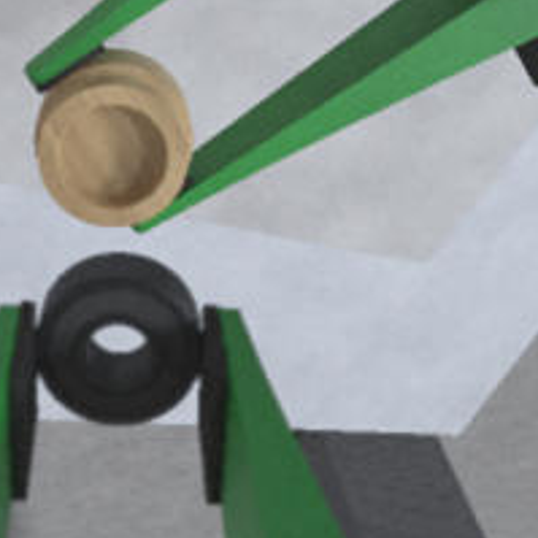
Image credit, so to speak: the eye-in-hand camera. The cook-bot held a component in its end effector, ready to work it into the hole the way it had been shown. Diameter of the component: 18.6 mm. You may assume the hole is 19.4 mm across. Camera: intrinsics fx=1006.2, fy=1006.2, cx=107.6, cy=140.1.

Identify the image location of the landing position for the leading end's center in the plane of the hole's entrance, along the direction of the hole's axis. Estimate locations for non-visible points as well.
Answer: (122, 148)
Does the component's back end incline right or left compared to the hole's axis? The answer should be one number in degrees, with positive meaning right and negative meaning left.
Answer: -1
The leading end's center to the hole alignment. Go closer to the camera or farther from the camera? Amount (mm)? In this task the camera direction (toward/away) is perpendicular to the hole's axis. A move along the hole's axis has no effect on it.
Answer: Farther, 2 mm
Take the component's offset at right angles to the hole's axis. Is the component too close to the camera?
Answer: Yes.
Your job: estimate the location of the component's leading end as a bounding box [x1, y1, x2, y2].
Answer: [40, 252, 199, 394]
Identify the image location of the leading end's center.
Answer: (119, 325)
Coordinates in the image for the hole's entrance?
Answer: (112, 157)
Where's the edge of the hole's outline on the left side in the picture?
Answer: (58, 156)
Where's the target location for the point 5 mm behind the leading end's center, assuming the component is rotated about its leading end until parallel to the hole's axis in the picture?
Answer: (119, 346)
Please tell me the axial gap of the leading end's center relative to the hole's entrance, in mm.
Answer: 65 mm
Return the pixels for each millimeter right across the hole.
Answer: 5.6
